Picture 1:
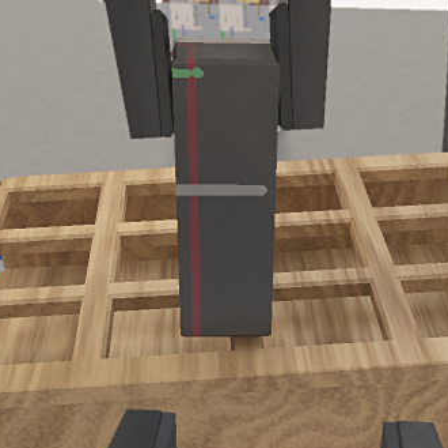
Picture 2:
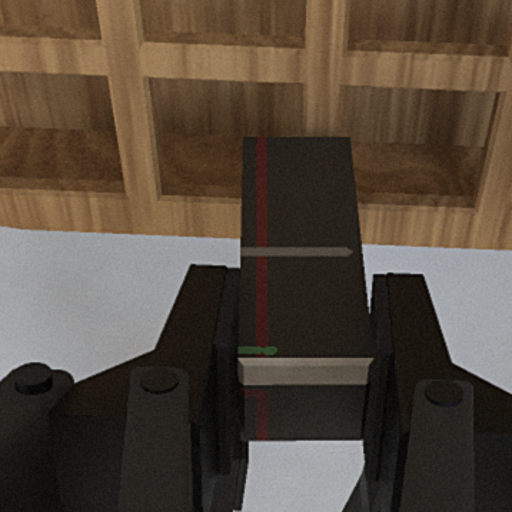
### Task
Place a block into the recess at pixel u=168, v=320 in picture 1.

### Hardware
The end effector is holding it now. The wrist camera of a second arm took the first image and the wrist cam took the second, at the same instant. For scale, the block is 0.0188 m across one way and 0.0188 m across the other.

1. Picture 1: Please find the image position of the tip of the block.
(224, 318)
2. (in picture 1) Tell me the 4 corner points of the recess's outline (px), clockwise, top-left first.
(111, 295), (226, 288), (231, 348), (104, 356)
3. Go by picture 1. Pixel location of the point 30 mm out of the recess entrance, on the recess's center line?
(153, 188)
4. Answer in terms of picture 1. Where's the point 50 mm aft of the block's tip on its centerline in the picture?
(224, 69)
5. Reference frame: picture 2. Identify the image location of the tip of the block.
(295, 177)
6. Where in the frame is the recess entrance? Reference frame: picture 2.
(228, 145)
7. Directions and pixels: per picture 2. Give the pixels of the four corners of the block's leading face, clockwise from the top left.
(247, 137), (345, 138), (339, 214), (248, 214)
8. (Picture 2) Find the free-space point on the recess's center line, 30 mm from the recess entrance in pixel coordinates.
(212, 264)
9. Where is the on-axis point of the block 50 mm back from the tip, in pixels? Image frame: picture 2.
(303, 386)
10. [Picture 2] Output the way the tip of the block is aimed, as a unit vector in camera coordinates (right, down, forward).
[-0.02, -0.73, 0.68]
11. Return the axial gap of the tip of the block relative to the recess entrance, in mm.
2.4 mm
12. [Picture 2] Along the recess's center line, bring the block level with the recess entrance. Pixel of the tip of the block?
(295, 169)
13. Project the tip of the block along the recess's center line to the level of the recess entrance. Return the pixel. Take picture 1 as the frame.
(225, 328)
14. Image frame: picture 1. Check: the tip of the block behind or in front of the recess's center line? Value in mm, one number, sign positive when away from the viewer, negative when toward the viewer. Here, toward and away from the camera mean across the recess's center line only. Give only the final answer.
-5.2
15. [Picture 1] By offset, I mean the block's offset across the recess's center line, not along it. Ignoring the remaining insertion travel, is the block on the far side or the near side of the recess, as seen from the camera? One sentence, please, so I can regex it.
It is on the near side.
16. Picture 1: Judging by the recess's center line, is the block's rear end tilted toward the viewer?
no
